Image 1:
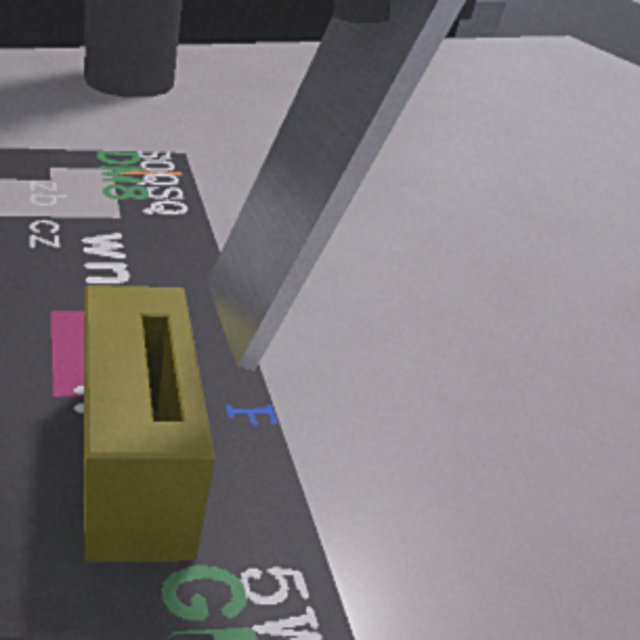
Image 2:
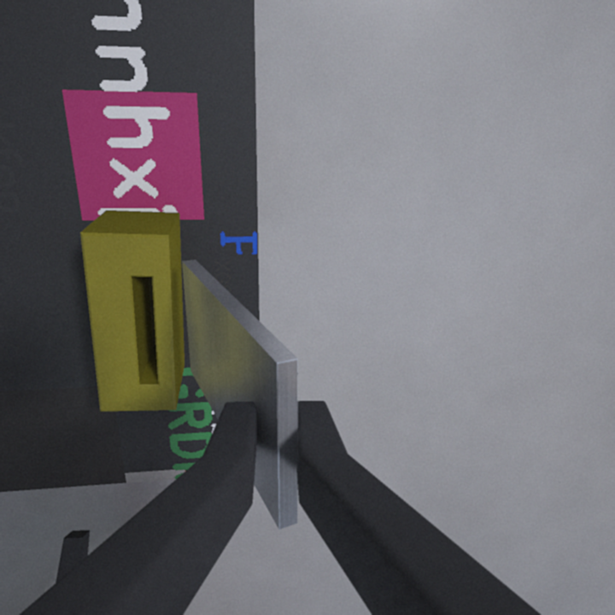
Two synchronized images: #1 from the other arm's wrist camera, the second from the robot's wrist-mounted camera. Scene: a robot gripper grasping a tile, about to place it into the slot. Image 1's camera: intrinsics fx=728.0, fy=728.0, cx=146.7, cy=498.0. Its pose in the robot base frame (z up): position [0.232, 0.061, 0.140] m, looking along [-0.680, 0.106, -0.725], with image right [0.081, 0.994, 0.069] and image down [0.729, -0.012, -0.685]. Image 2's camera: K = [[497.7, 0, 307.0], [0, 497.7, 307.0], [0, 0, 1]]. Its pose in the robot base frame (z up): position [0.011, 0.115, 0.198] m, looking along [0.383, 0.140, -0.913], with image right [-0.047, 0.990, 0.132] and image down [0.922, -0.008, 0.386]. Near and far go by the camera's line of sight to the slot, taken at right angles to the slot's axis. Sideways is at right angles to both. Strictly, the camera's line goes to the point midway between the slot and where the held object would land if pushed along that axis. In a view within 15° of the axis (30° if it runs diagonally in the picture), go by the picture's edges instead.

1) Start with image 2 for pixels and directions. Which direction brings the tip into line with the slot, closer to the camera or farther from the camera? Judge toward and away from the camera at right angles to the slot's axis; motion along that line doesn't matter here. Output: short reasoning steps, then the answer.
Image 2: tip at (192, 317), slot at (145, 333)
Image 1: tip at (228, 324), slot at (160, 362)
Let g be the gap along the axis, d the offset away from image 2's camera, and s the offset to the right in image 2
s ≈ 13.7 mm
In image 2 it looks -10.2 mm out along the axis: 0.46 g + 0.89 d - 0.07 s = -10.2
In image 1 it looks 10.9 mm out along the axis: 0.81 g - 0.58 d - 0.09 s = 10.9
Solving: g = 5.5 mm, d = -13.2 mm
Answer: Farther
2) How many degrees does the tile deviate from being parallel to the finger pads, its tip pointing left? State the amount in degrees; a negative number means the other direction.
22
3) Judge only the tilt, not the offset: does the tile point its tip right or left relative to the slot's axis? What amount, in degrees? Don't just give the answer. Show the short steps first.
Tip at (192, 317)
50 mm back along its center line: (239, 382)
If it were straight, that would be at (177, 399)
The difference has a component of 55.6 px right
At about 4.03 px/mm, that's 55.6 / 4.03 = 13.8 mm
Its back end leans asin(13.8 / 50) = 16° that way, so its tip points left
Answer: Left, 16 degrees
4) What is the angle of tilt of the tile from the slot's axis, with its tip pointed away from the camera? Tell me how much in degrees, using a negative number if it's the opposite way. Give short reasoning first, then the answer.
Tip at (192, 317)
50 mm back along its center line: (239, 382)
If it were straight, that would be at (177, 399)
The difference has a component of 25.5 px closer to the camera
At about 3.5 px/mm, that's 25.5 / 3.5 = 7.3 mm
Its back end leans asin(7.3 / 50) = 8° that way, so its tip points farther from the camera
Answer: 8
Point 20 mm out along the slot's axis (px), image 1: (168, 288)
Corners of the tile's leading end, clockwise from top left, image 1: (206, 282), (221, 287), (253, 372), (236, 367)
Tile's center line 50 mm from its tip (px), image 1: (335, 116)
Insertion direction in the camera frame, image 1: [-0.07, 0.68, 0.73]
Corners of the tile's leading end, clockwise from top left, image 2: (181, 261), (195, 259), (203, 368), (190, 370)
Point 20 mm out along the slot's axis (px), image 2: (134, 361)
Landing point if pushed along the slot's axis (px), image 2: (194, 310)
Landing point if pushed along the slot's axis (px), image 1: (225, 342)
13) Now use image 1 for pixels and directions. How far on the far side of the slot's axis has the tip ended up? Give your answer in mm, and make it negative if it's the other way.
11.9
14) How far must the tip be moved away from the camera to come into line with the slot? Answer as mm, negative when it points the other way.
-11.9
